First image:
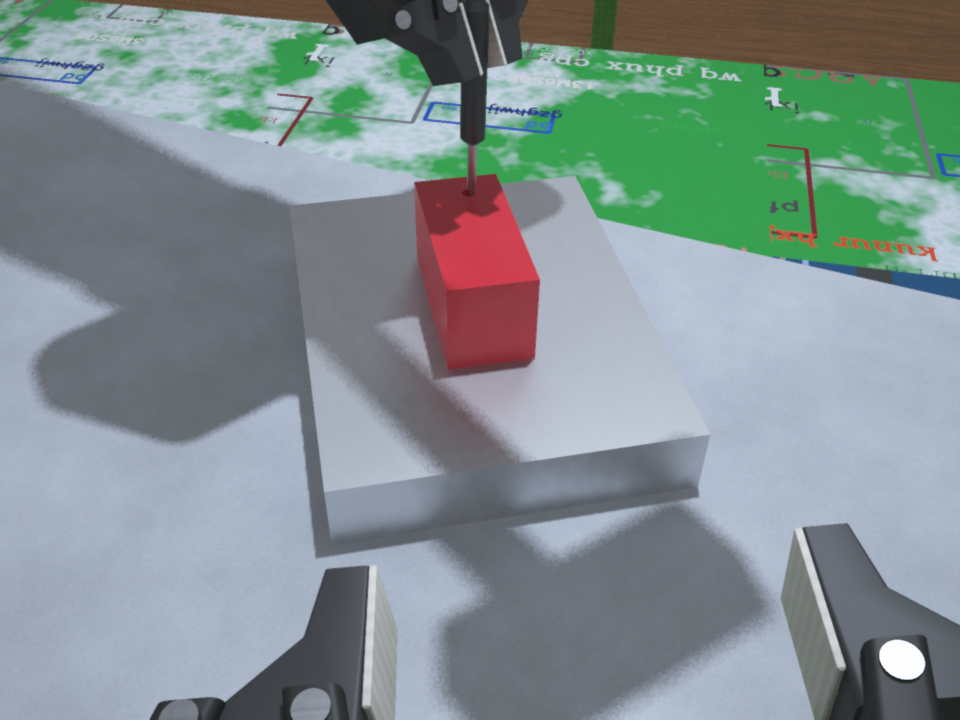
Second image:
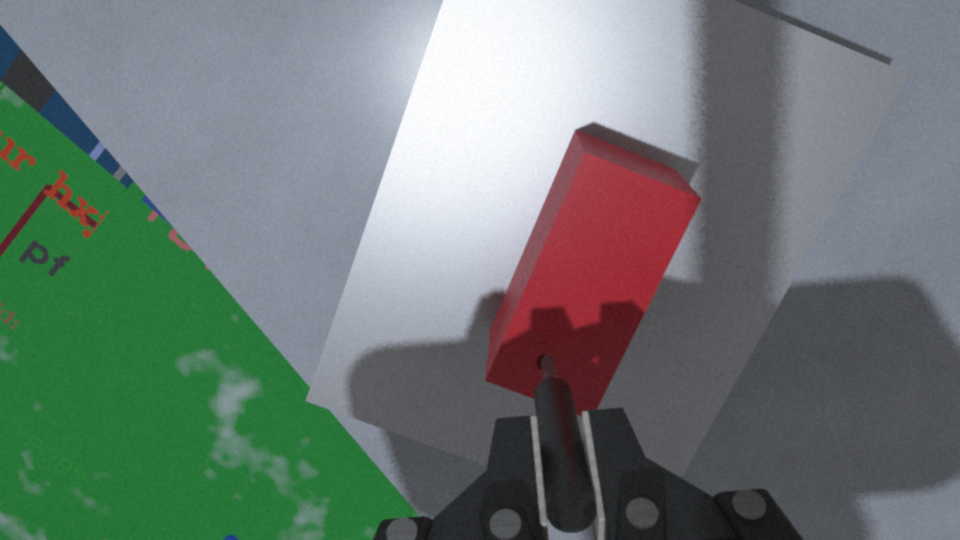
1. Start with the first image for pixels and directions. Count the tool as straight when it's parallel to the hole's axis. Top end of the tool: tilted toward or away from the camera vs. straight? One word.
toward
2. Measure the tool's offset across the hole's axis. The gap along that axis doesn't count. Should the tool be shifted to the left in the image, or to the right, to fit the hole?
It should be shifted to the left.
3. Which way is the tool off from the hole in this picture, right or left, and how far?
Right, 0.9 mm
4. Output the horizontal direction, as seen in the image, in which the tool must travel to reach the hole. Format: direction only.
left
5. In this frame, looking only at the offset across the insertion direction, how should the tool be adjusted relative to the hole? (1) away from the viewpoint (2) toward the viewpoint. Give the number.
1
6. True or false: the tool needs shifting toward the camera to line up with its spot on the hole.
False
